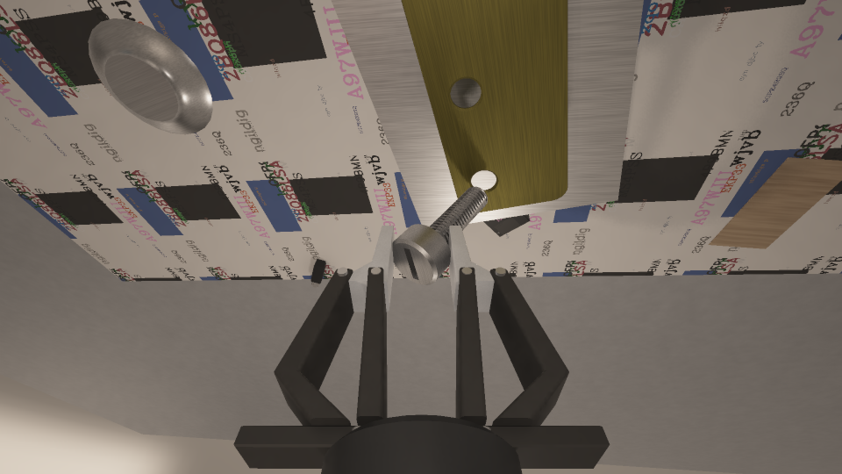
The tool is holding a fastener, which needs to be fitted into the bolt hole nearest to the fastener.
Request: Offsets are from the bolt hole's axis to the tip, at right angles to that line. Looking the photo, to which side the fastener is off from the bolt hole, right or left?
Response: Left
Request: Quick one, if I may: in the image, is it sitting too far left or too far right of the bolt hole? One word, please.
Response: left
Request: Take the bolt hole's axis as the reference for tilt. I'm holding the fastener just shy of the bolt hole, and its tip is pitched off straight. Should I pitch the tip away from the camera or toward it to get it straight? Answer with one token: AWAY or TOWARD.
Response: TOWARD
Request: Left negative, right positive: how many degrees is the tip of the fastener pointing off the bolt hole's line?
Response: 29°
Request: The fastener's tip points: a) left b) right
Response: b
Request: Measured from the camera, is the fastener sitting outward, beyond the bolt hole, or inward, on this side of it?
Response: Outward
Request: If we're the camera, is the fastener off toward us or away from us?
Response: away from us
